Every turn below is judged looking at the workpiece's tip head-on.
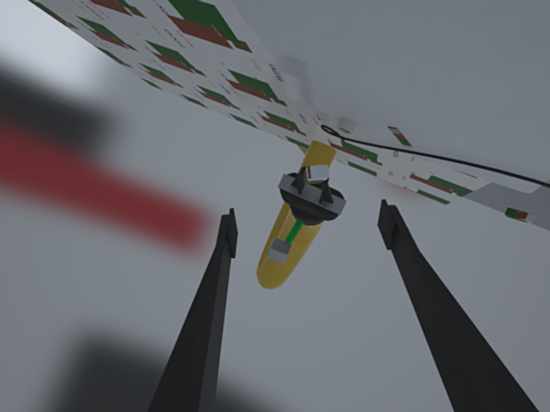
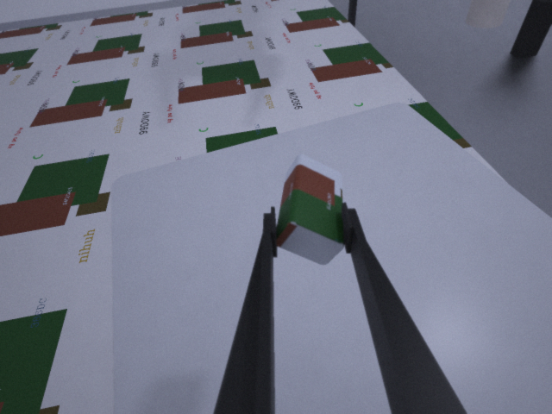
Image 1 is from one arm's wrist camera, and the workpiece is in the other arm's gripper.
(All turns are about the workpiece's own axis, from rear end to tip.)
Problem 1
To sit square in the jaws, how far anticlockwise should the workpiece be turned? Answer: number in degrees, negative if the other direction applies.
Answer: -30
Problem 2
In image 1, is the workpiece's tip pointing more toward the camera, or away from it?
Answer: toward
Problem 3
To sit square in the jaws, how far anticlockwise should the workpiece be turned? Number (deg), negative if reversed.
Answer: -30
